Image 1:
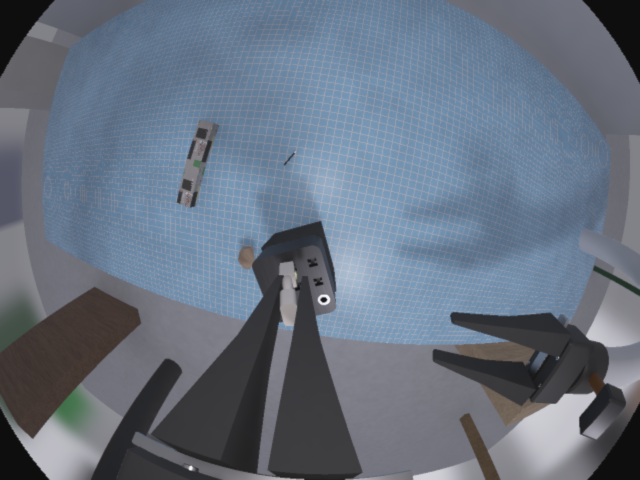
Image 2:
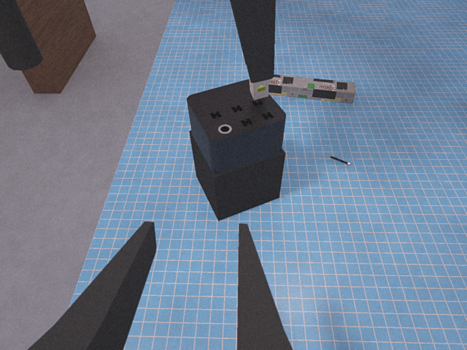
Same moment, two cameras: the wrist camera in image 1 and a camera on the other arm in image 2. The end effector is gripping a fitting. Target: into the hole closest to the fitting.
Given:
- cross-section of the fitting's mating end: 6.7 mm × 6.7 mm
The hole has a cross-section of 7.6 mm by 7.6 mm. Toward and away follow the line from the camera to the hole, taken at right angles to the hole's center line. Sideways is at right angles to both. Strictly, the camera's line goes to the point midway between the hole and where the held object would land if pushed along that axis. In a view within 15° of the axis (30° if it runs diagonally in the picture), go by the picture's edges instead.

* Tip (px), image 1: [287, 265]
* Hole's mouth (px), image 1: [291, 267]
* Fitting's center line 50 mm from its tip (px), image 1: [289, 299]
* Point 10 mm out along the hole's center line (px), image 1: [289, 272]
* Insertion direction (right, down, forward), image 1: [0.03, -0.27, 0.96]
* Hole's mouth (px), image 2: [257, 102]
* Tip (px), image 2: [259, 99]
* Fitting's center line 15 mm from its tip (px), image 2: [259, 86]
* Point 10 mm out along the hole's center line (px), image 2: [257, 92]
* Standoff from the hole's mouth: 1.0 mm
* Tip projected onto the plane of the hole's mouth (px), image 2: [259, 100]
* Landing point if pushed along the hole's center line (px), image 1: [287, 264]

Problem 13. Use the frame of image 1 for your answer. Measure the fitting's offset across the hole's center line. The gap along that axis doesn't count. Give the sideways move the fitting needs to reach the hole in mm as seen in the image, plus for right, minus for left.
+4.0 mm

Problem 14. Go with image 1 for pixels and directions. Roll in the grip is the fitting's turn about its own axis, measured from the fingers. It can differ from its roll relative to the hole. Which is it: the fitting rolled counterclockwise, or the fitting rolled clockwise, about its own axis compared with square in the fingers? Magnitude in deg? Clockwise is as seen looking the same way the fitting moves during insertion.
Hard to tell from this view: somewhere between 8 degrees clockwise and 22 degrees counterclockwise. I'd look again from closer, or from another side.

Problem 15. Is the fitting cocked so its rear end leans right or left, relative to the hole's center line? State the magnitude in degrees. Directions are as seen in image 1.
Right, 11 degrees

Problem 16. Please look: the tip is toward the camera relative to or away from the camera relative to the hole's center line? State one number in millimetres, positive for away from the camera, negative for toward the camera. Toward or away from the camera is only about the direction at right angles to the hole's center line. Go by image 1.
-0.9

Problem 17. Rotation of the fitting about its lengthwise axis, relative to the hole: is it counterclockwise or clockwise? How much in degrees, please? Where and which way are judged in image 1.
Hard to tell from this view: somewhere between 20 degrees clockwise and 11 degrees counterclockwise. A closer look or another angle would help.
